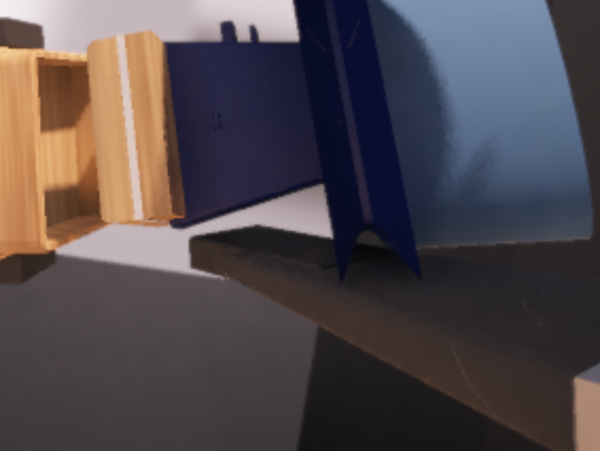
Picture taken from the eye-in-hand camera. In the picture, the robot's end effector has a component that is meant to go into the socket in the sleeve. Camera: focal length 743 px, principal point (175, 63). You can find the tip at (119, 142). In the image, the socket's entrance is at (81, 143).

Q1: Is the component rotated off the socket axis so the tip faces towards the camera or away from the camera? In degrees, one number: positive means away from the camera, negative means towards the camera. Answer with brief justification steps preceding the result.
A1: If it were straight, the component would be seen about 68° from end-on
It's seen about 74° from end-on
Its back end leans 74 - 68 = 6° away from the camera, so its tip points towards the camera
=> -6
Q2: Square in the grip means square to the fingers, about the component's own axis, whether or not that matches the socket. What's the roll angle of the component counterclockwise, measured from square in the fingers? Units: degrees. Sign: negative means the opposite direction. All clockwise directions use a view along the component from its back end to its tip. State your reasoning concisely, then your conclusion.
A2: Across its tip, its midline runs from (112, 66) to (127, 222)
Square in the fingers, that would run from (107, 64) to (132, 221)
So it's rolled about 12° clockwise
=> -12
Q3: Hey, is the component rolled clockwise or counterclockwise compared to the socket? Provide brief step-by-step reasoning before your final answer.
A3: Across its tip, its midline runs from (112, 66) to (127, 222)
Matched to the socket, that would run from (108, 64) to (132, 221)
So it's rolled about 11° clockwise
=> clockwise
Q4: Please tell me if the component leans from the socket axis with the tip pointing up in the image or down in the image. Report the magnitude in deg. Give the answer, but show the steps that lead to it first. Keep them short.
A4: Tip at (119, 142)
50 mm back along its center line: (395, 98)
If it were straight, that would be at (399, 128)
The difference has a component of 30.7 px up in the image
At about 5.92 px/mm, that's 30.7 / 5.92 = 5.2 mm
Its back end leans asin(5.2 / 50) = 6° that way, so its tip points down in the image
=> down, 6 degrees
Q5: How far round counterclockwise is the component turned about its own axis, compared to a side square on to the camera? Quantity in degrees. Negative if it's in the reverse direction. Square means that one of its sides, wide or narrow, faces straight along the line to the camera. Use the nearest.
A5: -10
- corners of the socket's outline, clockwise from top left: (36, 57), (109, 63), (118, 214), (46, 245)
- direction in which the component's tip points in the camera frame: [-0.97, 0.17, 0.19]
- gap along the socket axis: 7.8 mm
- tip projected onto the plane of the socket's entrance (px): (81, 144)
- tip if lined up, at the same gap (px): (119, 142)
